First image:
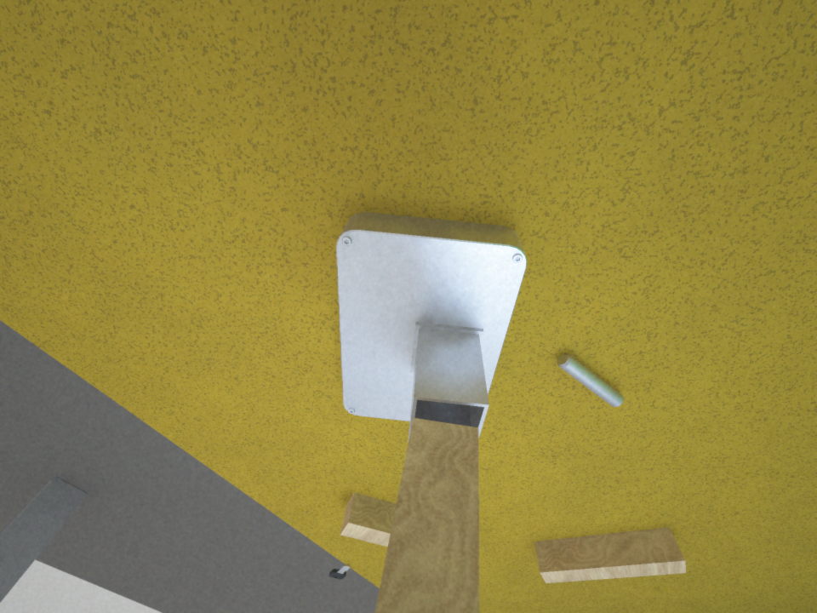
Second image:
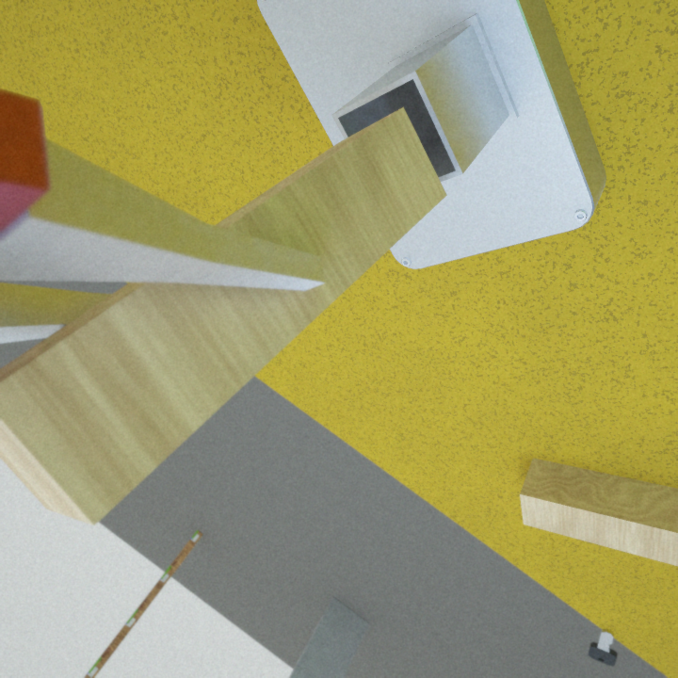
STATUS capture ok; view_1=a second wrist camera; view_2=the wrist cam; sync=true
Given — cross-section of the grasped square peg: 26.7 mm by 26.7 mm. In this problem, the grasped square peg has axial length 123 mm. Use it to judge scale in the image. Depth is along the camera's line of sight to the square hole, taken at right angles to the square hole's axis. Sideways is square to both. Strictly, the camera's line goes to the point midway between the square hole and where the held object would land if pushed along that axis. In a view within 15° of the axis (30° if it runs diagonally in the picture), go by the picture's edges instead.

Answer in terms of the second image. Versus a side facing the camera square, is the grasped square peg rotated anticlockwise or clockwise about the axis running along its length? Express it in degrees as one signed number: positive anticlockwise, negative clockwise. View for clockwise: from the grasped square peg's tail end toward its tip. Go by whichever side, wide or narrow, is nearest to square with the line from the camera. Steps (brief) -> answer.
Across its tip, its midline runs from (368, 126) to (411, 208)
Square to the camera, that would run from (363, 130) to (417, 205)
So it's rolled about 11° clockwise
Answer: -11

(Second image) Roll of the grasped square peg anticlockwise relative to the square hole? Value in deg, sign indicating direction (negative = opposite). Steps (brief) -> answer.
Across its tip, its midline runs from (368, 126) to (411, 208)
Matched to the square hole, that would run from (370, 125) to (410, 209)
So it's rolled about 3° anticlockwise
Answer: 3

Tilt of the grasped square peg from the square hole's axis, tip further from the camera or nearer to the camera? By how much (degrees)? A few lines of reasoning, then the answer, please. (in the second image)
If it were straight, the grasped square peg would be seen about 35° from end-on
It's seen about 40° from end-on
Its tail end leans 40 - 35 = 5° further from the camera, so its tip points nearer to the camera
Answer: nearer, 5 degrees

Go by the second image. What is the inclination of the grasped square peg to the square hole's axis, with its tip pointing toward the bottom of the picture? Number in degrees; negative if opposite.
5

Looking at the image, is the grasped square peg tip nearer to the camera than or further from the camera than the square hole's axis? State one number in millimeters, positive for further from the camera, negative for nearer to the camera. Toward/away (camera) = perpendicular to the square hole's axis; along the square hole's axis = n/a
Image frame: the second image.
2.3

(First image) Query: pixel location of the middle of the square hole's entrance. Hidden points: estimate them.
(446, 424)

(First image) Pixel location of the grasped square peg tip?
(442, 444)

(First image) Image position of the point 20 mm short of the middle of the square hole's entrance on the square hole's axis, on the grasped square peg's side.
(446, 467)

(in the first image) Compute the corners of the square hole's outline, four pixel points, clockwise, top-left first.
(417, 399), (484, 407), (472, 447), (411, 440)

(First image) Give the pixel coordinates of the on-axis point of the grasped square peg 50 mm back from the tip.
(429, 579)

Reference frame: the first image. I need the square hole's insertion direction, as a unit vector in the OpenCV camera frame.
[0.07, -0.57, 0.82]

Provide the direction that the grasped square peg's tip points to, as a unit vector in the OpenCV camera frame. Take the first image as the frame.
[0.16, -0.51, 0.84]

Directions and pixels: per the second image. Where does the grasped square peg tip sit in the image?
(390, 168)

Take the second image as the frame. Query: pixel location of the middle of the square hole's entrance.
(395, 143)

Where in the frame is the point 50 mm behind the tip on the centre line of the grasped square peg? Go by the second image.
(283, 252)

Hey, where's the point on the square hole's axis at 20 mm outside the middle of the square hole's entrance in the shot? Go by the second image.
(365, 173)

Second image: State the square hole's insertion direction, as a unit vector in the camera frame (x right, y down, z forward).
[0.48, -0.61, 0.63]

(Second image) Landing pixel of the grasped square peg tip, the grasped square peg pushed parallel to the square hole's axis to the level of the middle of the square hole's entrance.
(400, 158)

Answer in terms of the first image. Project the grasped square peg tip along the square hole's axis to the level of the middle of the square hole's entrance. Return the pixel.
(442, 430)

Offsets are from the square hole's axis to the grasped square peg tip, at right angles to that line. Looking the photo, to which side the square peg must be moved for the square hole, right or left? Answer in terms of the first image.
Right

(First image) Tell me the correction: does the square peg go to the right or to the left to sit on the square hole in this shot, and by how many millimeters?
To the right, 1.5 millimeters

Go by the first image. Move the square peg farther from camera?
No

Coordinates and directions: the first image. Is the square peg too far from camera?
Yes

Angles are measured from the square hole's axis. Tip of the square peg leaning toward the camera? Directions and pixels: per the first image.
No

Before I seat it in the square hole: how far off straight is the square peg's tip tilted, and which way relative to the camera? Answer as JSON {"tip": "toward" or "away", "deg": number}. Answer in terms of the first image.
{"tip": "away", "deg": 4}
